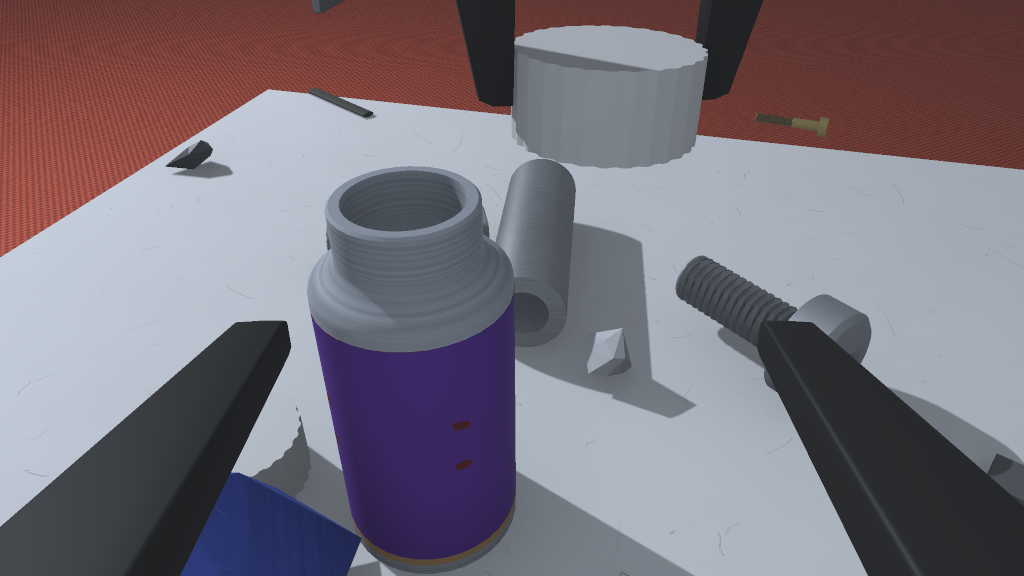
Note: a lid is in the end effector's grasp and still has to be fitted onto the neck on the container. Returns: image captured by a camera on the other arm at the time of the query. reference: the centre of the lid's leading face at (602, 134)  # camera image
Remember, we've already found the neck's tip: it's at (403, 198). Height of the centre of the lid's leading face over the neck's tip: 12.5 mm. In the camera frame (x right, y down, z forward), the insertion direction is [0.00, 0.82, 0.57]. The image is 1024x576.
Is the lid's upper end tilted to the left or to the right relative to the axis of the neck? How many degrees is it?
Right, 1.2 degrees

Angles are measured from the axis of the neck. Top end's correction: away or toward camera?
toward

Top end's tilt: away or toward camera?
away

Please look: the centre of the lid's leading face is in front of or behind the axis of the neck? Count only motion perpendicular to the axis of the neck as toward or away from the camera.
Behind

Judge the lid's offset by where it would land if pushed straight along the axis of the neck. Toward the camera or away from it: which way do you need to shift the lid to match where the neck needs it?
Toward
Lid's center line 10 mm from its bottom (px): (605, 89)
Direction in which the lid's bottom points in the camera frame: [-0.02, 0.86, 0.51]
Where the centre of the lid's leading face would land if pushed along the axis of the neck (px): (598, 184)
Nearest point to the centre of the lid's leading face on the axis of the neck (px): (398, 146)
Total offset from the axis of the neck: 44.8 mm
